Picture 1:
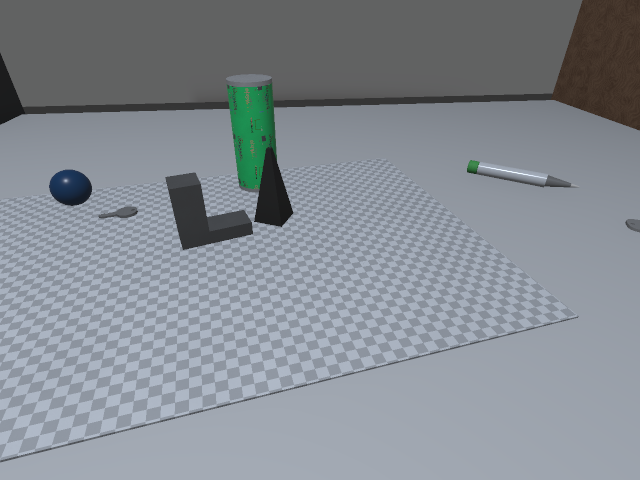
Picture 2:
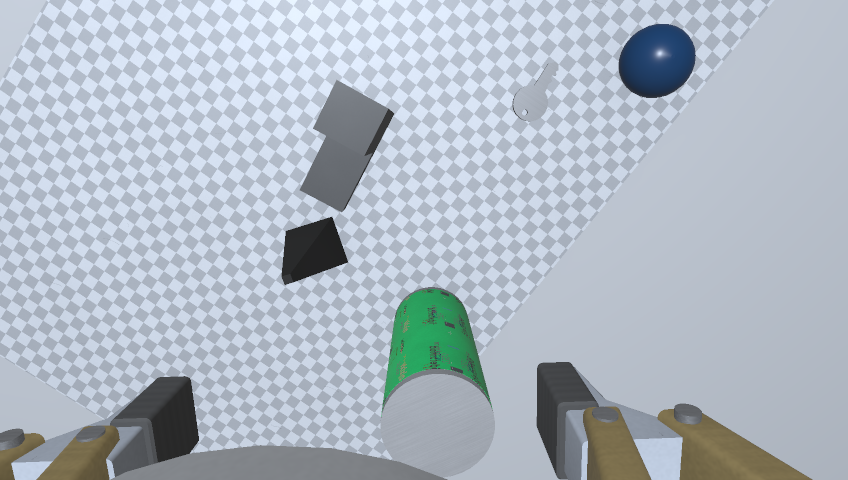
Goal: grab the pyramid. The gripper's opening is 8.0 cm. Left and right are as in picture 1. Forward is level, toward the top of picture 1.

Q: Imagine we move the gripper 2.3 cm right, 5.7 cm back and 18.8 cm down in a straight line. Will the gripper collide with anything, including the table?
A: No
